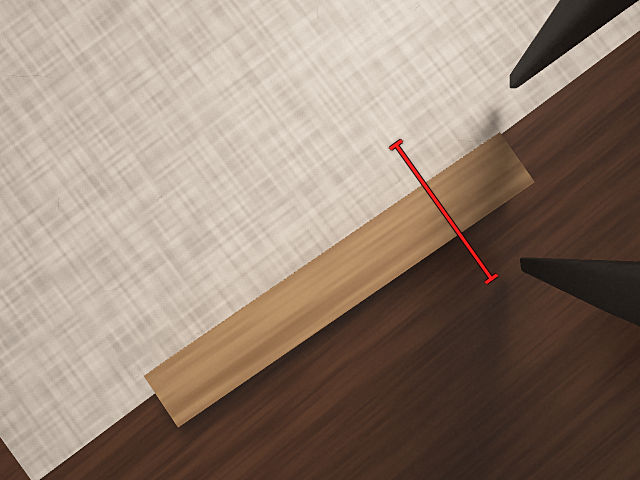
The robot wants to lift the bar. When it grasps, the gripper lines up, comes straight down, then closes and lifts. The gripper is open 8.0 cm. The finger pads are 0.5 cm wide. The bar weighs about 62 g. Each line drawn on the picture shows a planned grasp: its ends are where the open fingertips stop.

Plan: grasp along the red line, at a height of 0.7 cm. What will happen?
It's held firmly, and lifts cleanly.
